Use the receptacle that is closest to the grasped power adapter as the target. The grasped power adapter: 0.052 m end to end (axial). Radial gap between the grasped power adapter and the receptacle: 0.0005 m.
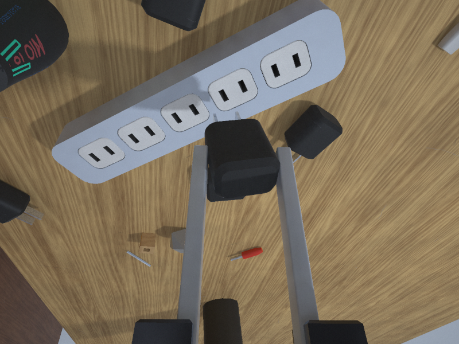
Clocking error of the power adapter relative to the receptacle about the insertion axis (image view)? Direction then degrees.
CW 27 deg
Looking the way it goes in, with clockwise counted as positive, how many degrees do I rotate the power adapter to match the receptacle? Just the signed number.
-27
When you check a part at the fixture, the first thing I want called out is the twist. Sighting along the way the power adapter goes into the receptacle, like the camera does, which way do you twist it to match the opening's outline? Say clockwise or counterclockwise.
counterclockwise
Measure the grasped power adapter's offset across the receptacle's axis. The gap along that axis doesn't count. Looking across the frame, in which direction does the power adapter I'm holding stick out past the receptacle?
To the left.
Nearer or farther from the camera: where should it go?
nearer
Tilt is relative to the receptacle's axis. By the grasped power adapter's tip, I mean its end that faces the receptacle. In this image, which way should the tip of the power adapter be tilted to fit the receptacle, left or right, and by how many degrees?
Right, 6 degrees
